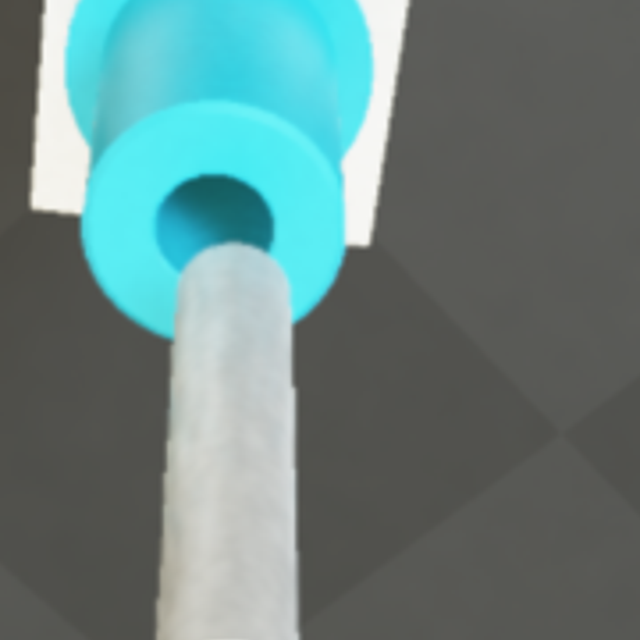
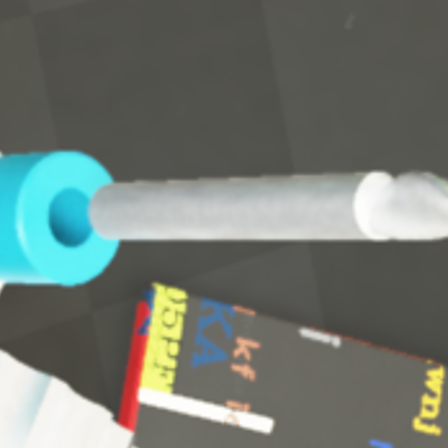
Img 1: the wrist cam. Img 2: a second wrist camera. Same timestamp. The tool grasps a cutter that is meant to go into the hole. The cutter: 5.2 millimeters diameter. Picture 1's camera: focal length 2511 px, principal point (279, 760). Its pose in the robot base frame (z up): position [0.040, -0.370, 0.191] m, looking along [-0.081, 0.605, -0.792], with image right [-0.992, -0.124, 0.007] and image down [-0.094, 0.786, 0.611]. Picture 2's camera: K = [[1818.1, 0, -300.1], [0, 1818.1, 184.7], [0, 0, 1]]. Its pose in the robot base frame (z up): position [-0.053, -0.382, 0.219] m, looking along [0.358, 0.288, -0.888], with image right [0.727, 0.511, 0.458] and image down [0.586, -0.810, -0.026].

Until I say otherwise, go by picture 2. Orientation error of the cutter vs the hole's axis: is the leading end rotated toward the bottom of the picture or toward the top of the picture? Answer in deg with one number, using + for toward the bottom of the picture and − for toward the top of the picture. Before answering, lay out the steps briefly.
Leading end at (107, 211)
30 mm back along its center line: (364, 206)
If it were straight, that would be at (364, 206)
The difference has a component of 0.0 px toward the top of the picture
At about 13.03 px/mm, that's 0.0 / 13.03 = 0.0 mm
Its tail end leans asin(0.0 / 30) = 0° that way
Final answer: 0
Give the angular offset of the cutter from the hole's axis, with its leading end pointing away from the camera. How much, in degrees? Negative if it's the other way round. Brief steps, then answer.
Leading end at (107, 211)
30 mm back along its center line: (364, 206)
If it were straight, that would be at (364, 206)
The difference has a component of 0.0 px nearer to the camera
At about 9.4 px/mm, that's 0.0 / 9.4 = 0.0 mm
Its tail end leans asin(0.0 / 30) = 0° that way
Final answer: 0
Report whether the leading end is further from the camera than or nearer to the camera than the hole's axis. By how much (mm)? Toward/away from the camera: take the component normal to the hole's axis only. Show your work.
Picture 2: leading end at (107, 211), hole at (72, 217)
Picture 1: leading end at (233, 290), hole at (214, 231)
Let g be the gap along the axis, d the offset away from picture 2's camera, and s the offset downward in picture 2
s ≈ -0.5 mm
In picture 2 it looks 3.1 mm out along the axis: 0.63 g + 0.78 d = 3.1
In picture 1 it looks 1.0 mm across the axis (right is positive): -0.85 d - 0.53 s = 1.0
Solving: g = 6.0 mm, d = -0.9 mm
Final answer: 0.9 mm nearer
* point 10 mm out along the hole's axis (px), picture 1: (211, 332)
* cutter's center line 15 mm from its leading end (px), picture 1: (230, 461)
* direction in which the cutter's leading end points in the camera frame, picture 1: [-0.01, -0.61, 0.79]
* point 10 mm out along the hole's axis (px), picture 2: (144, 216)
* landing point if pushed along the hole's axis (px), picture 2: (65, 212)
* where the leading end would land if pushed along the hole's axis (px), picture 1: (234, 232)
